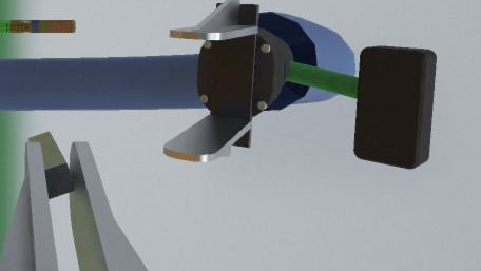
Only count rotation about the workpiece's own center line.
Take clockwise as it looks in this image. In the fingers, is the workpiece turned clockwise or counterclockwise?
Counterclockwise
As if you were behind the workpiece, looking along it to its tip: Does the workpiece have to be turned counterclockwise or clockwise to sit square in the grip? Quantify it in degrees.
19° clockwise
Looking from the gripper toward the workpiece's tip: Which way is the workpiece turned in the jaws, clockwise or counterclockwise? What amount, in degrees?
19° counterclockwise
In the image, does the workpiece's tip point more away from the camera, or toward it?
Away
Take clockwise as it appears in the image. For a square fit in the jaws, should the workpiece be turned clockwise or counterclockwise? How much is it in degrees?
19° clockwise
